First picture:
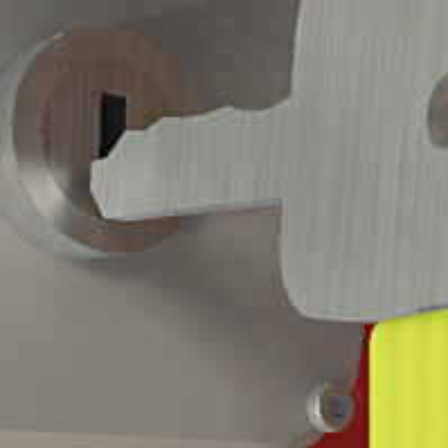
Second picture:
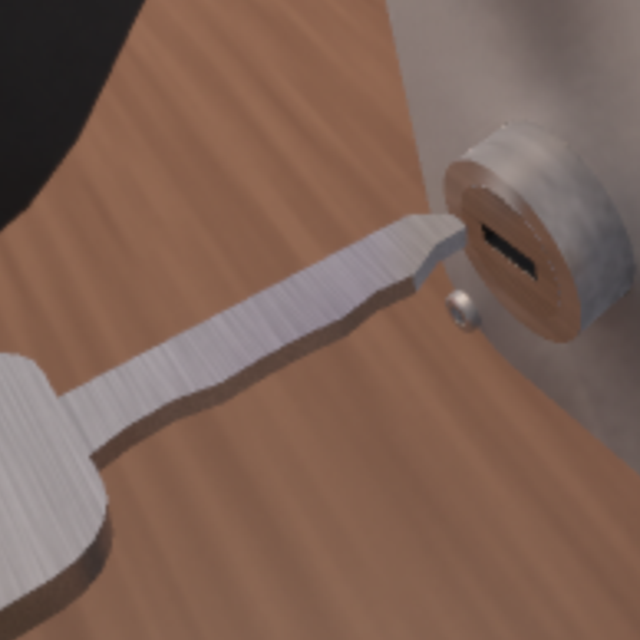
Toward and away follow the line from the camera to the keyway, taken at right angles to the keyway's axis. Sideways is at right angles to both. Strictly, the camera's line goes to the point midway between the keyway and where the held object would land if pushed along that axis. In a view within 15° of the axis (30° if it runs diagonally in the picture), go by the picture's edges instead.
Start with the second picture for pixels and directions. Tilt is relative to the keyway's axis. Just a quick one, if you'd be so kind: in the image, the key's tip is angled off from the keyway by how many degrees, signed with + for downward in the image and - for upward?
+8.0°
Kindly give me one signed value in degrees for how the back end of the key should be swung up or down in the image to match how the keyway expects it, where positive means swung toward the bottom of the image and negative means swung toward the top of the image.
+8.0°
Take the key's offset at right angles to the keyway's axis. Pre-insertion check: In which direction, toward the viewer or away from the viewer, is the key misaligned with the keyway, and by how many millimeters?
Away from the viewer, 0.6 mm
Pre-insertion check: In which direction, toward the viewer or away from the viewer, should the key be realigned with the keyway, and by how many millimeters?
Toward the viewer, 0.6 mm
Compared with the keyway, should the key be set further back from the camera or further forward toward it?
Further forward
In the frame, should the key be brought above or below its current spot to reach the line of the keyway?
Below
